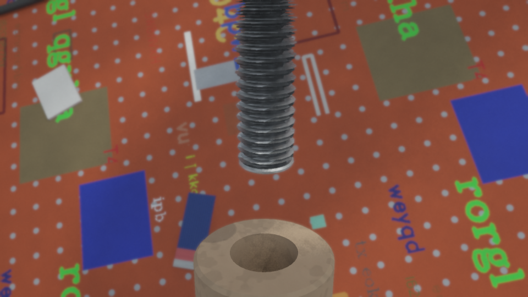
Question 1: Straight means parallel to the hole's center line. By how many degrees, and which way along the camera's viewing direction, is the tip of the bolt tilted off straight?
4° away from the camera
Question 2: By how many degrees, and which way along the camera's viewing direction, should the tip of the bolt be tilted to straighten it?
4° toward the camera
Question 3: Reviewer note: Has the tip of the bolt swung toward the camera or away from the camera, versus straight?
The tip has swung 4° away from the camera.
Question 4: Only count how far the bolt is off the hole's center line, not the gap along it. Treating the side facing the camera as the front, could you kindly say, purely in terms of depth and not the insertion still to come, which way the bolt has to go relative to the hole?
Toward the front
